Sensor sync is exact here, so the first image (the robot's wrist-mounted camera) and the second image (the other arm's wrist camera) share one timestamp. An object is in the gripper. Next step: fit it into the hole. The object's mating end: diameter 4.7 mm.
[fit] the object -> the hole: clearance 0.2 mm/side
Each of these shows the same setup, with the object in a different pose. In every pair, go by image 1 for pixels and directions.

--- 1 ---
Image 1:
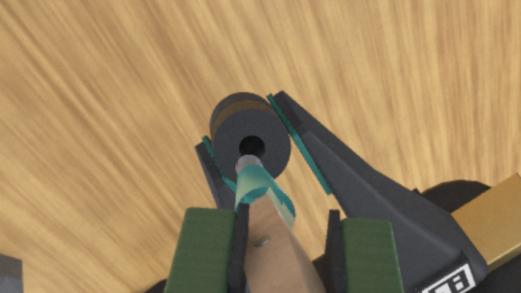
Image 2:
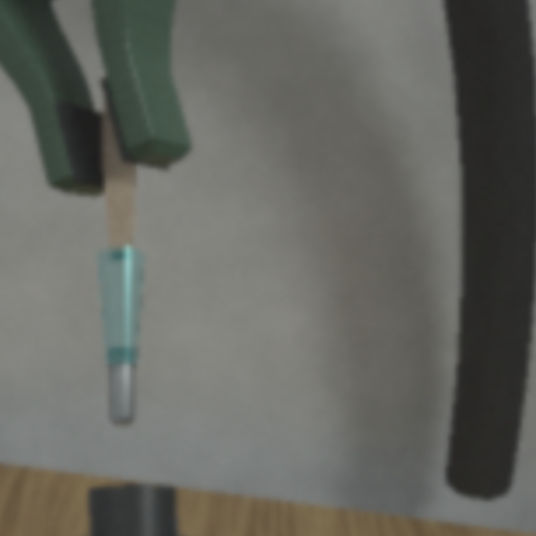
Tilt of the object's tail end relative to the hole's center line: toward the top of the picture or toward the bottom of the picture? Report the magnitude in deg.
0°
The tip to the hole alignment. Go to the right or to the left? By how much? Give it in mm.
right, 1.5 mm

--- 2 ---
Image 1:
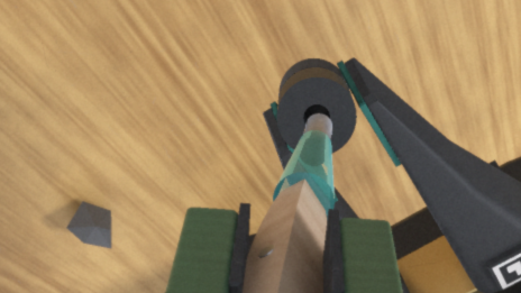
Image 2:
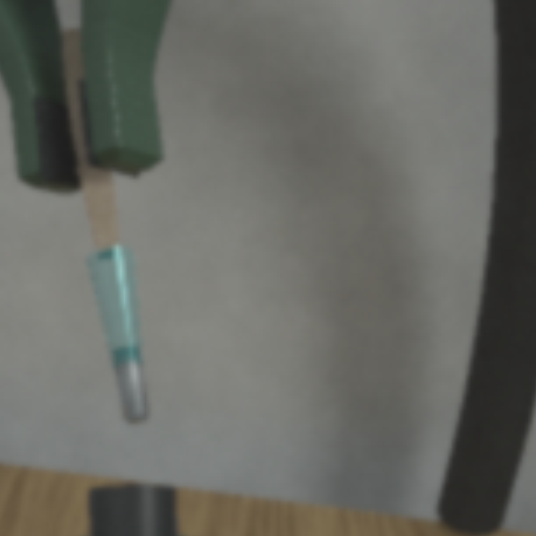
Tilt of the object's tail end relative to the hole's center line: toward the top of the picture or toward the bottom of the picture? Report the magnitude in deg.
down, 7°
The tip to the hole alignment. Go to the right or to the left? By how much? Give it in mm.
left, 0.1 mm
